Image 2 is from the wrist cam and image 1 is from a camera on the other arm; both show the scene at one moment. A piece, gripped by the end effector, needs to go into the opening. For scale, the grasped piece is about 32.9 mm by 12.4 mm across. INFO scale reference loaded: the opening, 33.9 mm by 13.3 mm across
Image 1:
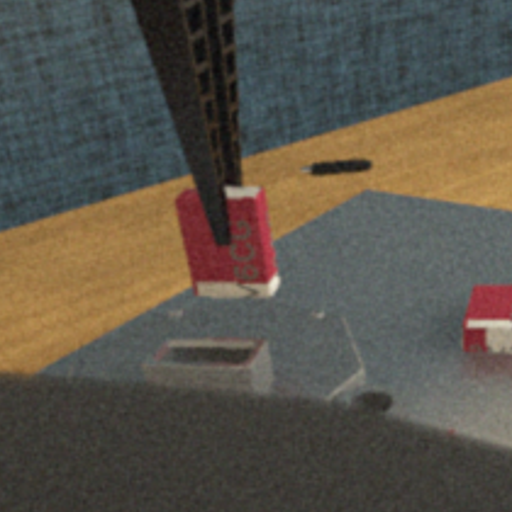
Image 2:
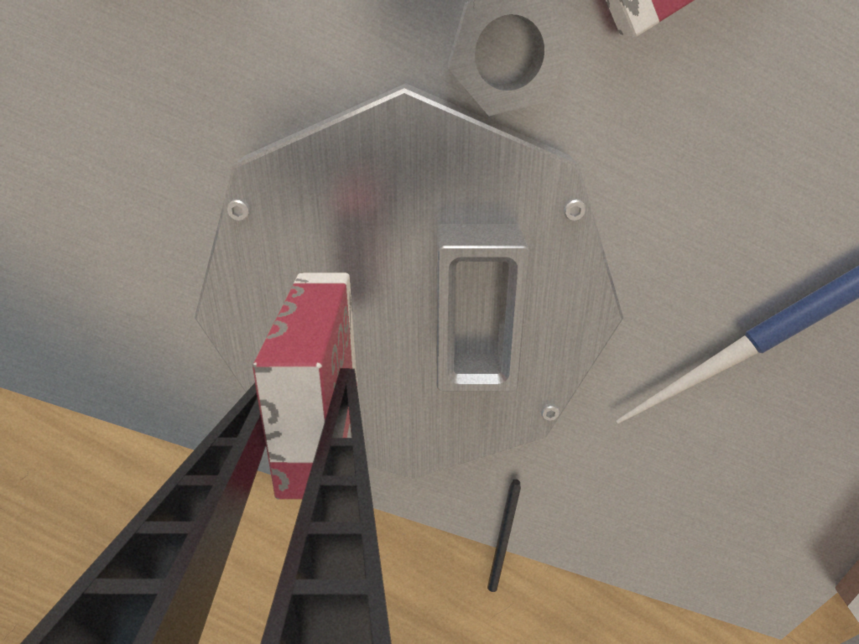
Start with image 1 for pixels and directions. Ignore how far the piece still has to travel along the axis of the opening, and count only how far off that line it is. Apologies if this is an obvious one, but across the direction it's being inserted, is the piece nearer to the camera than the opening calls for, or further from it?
further
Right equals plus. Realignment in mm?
-17.0 mm
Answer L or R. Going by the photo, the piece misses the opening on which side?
R
